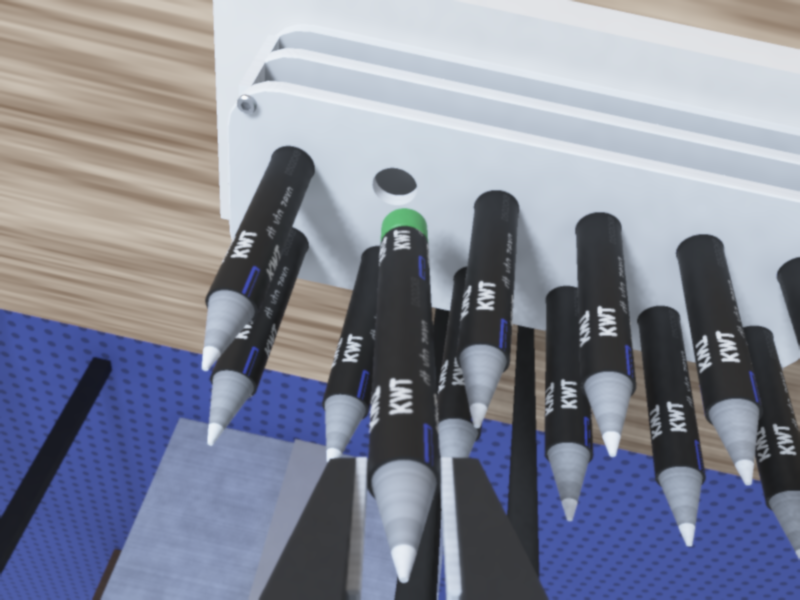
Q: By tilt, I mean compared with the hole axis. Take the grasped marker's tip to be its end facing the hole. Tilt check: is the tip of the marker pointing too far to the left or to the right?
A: left
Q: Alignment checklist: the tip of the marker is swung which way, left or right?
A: left
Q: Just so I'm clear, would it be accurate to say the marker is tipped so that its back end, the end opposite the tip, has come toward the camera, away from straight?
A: Yes
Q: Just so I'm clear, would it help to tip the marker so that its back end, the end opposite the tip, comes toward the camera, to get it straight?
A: No
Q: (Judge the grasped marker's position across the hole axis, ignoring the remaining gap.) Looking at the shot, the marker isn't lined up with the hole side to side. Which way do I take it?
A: Left
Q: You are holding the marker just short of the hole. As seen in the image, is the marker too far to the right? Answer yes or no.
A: Yes
